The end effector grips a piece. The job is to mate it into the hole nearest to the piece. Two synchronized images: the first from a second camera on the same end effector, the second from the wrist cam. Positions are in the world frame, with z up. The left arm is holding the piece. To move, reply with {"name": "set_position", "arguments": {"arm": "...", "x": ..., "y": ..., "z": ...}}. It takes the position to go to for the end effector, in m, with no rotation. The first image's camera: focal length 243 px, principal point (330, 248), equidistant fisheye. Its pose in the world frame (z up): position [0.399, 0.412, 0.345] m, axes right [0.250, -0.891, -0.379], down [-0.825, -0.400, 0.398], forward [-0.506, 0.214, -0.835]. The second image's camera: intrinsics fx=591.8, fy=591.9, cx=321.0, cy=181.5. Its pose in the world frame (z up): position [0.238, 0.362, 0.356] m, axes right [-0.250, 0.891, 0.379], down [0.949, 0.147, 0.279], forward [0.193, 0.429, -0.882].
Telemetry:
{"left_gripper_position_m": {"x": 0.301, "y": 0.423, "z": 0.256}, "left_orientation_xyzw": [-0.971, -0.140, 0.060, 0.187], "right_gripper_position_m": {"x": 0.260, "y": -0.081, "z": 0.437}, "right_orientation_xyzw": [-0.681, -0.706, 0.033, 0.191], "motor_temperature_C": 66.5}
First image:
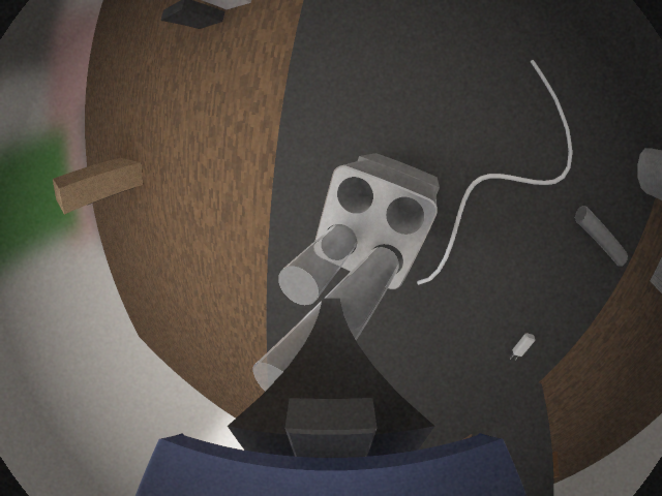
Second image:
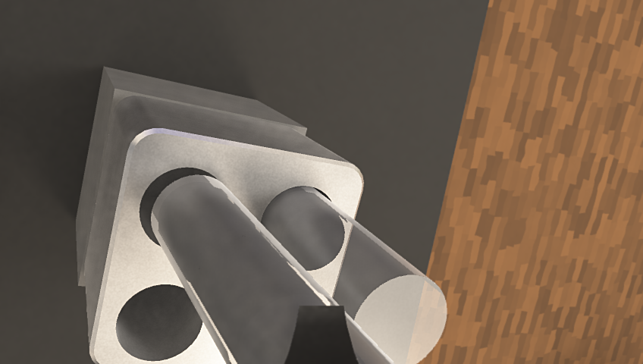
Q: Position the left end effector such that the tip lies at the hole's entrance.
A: {"name": "set_position", "arguments": {"arm": "left", "x": 0.302, "y": 0.421, "z": 0.251}}
